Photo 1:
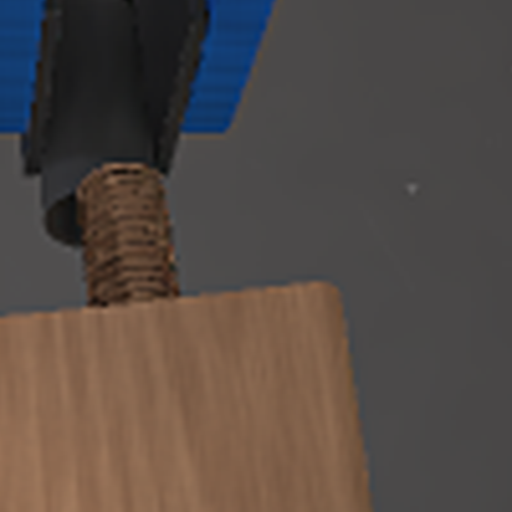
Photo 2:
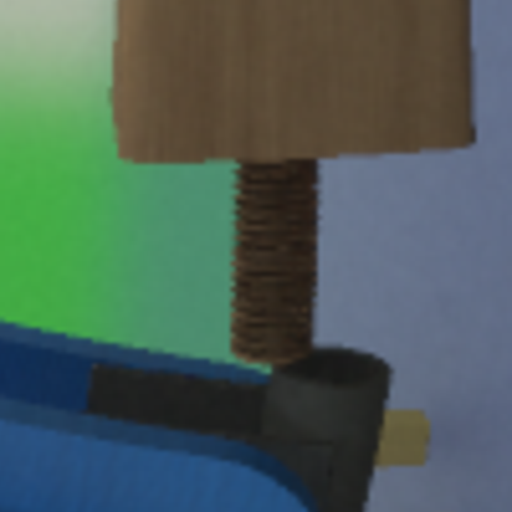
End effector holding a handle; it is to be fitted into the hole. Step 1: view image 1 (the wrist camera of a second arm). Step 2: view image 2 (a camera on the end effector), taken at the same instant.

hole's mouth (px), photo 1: [102, 219]
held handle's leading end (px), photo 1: [120, 189]
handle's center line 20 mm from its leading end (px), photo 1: [143, 379]
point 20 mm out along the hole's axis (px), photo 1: [119, 416]
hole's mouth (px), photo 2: [332, 366]
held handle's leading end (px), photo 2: [271, 351]
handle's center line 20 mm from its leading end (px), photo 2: [277, 150]
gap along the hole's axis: 1 mm
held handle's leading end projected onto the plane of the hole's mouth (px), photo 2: [270, 356]
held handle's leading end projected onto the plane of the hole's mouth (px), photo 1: [120, 184]
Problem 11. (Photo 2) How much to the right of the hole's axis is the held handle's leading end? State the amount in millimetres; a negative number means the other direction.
-6
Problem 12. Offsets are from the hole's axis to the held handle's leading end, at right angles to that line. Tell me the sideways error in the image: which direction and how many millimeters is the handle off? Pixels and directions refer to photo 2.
Left, 6 mm
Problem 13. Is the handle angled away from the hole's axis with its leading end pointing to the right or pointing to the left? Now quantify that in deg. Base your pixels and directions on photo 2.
6° right
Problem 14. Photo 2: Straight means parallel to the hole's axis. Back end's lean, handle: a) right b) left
b
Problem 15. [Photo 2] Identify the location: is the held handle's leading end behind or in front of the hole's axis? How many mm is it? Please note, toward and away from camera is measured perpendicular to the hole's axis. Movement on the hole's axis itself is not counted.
1 mm behind
